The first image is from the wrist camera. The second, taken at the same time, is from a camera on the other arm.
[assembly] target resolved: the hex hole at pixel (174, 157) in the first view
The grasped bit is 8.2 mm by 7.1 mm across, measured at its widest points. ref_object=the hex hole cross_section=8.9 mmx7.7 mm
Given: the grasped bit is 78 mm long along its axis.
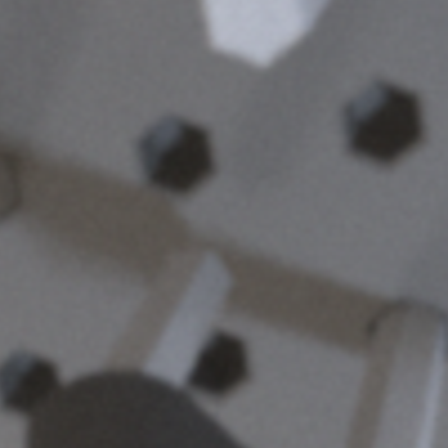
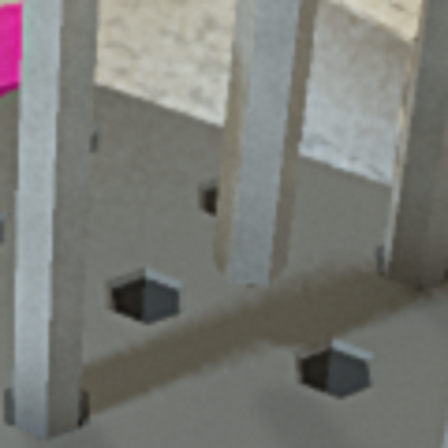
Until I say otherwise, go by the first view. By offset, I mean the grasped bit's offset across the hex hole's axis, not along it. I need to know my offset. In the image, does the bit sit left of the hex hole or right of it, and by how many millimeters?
Right of it, 5 mm
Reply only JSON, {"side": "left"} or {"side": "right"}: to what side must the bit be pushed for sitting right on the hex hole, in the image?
{"side": "left"}
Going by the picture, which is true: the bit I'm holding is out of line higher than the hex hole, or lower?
lower
